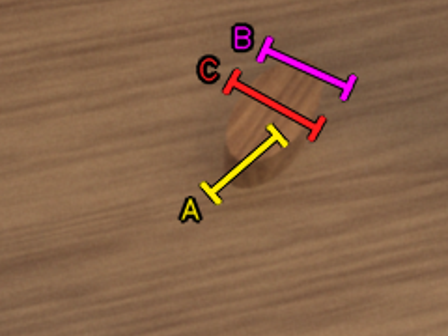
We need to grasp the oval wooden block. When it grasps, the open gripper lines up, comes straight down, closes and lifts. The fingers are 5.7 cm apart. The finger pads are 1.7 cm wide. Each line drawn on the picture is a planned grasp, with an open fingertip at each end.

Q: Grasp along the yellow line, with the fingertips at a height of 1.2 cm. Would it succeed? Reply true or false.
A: false
